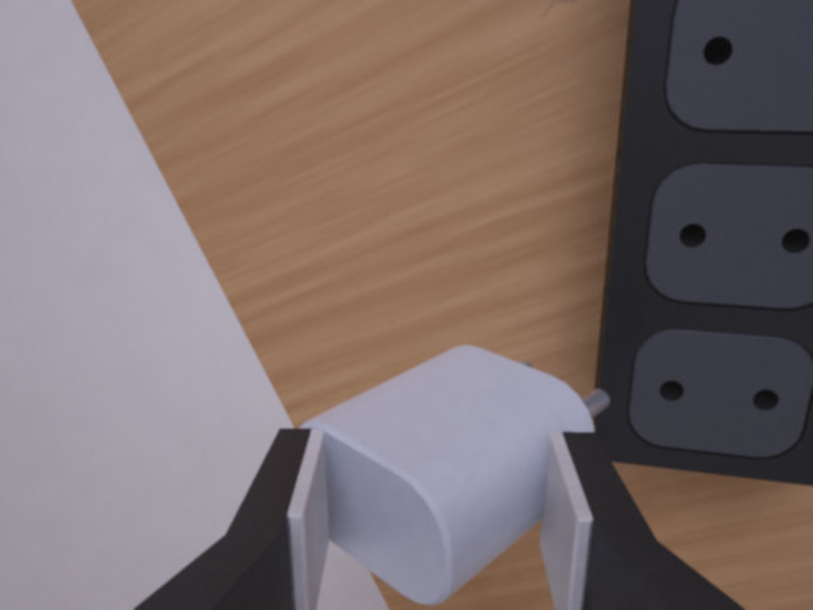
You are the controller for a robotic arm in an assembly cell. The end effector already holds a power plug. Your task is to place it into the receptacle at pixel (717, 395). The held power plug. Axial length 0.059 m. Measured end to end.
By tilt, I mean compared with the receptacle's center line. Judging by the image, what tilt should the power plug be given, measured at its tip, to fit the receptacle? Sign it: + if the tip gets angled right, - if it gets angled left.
-30°
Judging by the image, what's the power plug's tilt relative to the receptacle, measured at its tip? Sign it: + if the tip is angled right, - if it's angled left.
30°
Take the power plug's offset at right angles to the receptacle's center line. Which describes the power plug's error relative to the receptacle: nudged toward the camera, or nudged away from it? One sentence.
It's nudged toward the camera.
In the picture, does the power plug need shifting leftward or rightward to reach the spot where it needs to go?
It needs shifting rightward.
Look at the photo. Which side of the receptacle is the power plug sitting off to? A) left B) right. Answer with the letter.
A
